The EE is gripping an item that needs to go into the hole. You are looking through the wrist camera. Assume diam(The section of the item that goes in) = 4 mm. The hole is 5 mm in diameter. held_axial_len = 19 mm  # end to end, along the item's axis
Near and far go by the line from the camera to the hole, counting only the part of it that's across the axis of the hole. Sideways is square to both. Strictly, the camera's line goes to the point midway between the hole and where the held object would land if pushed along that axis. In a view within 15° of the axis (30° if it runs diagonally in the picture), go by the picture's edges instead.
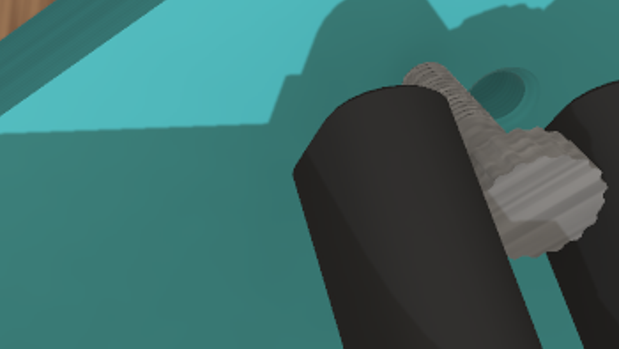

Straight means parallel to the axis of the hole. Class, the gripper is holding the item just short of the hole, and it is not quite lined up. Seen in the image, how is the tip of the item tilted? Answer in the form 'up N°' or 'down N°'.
up 2.3°
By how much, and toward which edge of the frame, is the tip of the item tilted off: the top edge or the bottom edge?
2.3° toward the top edge
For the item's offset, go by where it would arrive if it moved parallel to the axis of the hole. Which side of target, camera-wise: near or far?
Near.
